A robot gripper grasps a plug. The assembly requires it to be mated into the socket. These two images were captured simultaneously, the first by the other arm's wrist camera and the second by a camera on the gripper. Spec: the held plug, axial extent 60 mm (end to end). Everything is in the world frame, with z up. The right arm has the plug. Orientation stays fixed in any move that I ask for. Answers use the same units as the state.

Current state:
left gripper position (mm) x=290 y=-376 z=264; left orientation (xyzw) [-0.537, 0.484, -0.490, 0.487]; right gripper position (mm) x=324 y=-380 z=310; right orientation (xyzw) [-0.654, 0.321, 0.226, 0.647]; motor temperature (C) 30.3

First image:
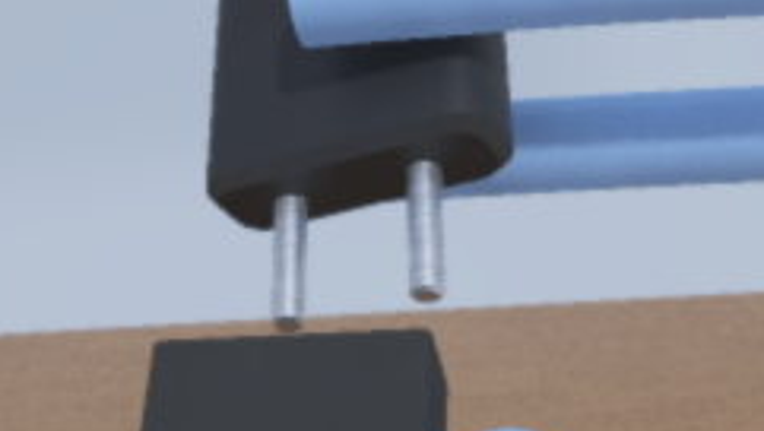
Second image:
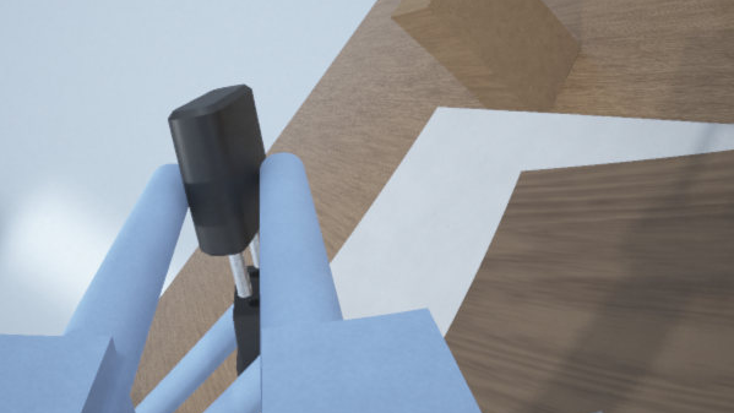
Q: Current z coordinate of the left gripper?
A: 264 mm

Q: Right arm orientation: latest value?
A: [-0.654, 0.321, 0.226, 0.647]
